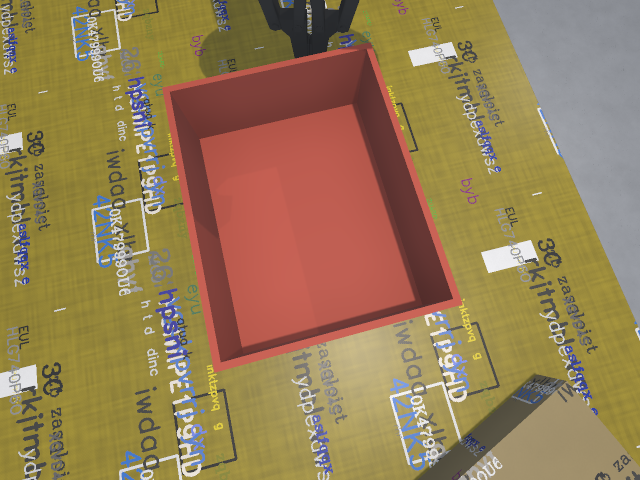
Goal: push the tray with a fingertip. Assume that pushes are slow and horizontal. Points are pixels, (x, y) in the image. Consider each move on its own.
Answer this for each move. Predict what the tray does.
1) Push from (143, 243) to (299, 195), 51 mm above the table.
It slides along with almost no turn.
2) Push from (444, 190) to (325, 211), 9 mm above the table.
It slides along with almost no turn.
